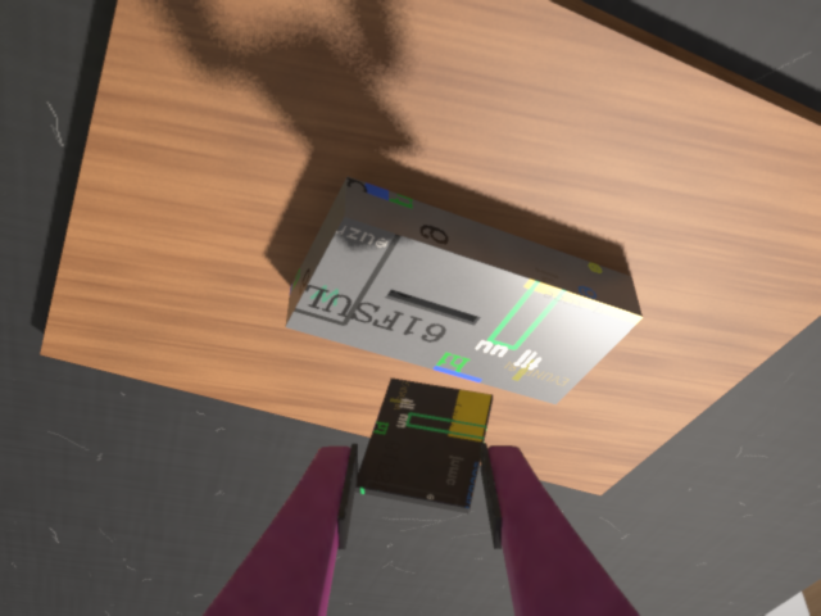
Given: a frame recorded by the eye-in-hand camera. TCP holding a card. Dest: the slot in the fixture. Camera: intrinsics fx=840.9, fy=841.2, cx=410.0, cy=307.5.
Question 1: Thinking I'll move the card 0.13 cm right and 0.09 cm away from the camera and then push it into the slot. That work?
Not yet. That move goes the wrong way. Swing the card's rear end 13° right and 7° away from the camera, pivoting on its leading end. Turn it 26° clockwise, as seen from its rear end. Move the card 0.13 cm left and 0.09 cm away from the camera. Then guide it straight in.
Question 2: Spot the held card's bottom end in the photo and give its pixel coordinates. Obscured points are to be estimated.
(441, 388)
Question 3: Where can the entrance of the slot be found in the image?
(433, 307)
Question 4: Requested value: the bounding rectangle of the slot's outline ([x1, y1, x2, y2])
[386, 290, 478, 323]
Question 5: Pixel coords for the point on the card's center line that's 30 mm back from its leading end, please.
(412, 492)
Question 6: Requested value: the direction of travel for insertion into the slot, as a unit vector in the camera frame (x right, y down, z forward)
[-0.01, -0.74, 0.68]
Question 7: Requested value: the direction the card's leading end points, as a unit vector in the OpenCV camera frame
[0.22, -0.63, 0.74]
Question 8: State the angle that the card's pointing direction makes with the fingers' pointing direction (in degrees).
29°
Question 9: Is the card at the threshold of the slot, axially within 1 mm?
no
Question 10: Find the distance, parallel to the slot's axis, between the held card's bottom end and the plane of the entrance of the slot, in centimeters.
2.63 cm
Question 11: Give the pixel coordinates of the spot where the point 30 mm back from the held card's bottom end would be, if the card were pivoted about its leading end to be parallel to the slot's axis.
(446, 505)
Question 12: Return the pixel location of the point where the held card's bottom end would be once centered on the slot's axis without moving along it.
(436, 391)
